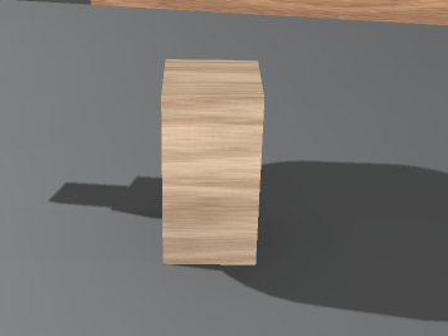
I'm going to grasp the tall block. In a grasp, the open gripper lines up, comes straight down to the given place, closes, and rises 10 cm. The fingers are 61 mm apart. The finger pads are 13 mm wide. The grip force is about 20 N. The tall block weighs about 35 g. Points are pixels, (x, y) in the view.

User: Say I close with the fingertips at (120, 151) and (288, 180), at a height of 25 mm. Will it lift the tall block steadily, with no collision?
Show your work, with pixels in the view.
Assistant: Way in: clear.
The fingers overlap it by 36 mm from their tips.
Width at the pads: 35 mm
Once gripped, the pads press on it about 10° from head-on.
Weight: about 35 g
Center of mass: (210, 161), 7 mm horizontally from the middle of where it's gripped
The pads can hold that.
Answer: Yes.
